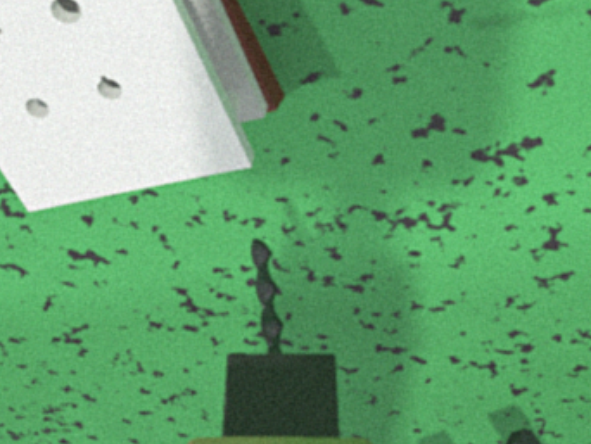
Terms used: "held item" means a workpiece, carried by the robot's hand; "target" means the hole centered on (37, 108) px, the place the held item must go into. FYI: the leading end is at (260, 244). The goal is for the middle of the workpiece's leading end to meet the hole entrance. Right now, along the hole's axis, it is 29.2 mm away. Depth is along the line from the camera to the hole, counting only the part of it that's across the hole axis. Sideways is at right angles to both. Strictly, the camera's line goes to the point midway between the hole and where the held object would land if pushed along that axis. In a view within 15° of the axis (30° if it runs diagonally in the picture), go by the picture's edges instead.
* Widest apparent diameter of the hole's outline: 26 px
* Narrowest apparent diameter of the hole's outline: 19 px
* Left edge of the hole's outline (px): (25, 103)
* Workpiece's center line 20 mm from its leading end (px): (273, 335)
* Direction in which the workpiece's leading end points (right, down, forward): [-0.10, -0.69, 0.72]
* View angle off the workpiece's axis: 38°
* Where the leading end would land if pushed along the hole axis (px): (288, 124)
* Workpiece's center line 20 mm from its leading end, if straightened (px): (236, 347)
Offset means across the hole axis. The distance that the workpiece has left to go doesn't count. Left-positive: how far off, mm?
-41.6 mm
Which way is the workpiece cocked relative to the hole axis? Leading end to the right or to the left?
Left
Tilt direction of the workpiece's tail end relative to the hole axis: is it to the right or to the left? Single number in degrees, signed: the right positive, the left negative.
11
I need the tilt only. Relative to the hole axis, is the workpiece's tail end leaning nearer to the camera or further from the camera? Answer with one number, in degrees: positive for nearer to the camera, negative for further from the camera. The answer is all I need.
12
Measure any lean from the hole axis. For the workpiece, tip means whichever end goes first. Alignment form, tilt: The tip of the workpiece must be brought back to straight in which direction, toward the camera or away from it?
The tip must be brought back 12° toward the camera.
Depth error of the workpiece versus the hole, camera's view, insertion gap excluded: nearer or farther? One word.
nearer
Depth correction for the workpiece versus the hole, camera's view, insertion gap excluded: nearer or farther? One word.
farther
